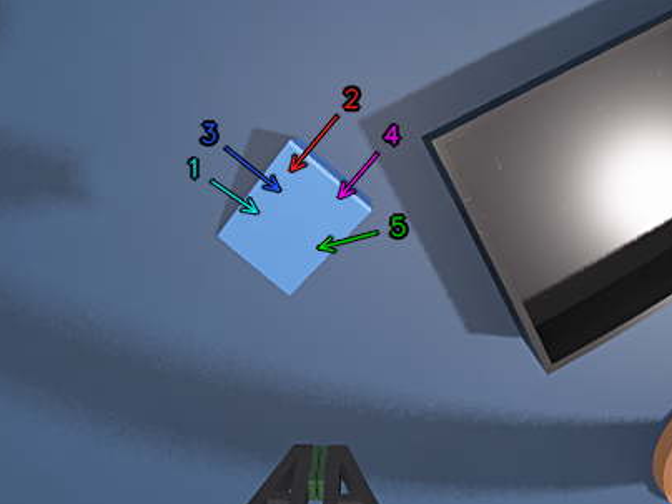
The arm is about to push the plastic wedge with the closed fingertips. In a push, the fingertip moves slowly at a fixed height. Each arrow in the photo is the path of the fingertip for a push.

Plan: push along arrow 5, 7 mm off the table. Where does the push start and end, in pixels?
From [376, 232] to [319, 247]

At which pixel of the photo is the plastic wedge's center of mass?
[302, 207]

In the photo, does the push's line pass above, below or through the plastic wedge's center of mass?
Below it

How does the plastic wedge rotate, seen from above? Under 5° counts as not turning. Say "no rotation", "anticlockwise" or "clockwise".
clockwise
